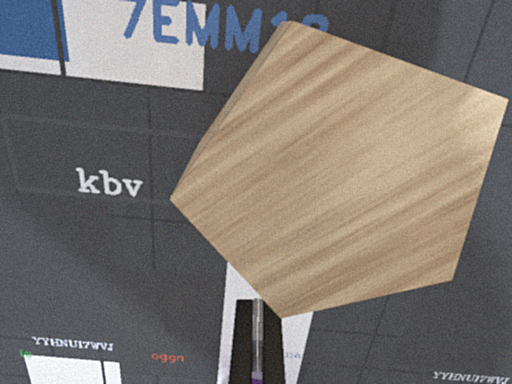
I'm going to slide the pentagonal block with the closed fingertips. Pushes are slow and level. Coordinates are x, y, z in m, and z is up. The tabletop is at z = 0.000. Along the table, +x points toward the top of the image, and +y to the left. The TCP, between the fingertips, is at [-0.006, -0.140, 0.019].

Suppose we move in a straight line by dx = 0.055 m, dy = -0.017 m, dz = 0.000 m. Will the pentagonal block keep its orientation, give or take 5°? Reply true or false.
true
